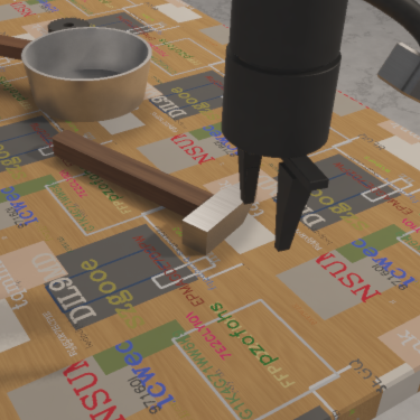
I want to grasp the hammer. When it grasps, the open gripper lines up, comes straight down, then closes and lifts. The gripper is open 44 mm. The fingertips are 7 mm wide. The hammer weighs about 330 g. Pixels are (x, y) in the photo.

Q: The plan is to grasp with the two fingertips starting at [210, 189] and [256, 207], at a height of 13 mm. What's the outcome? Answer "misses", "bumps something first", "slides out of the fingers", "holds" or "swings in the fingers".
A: holds
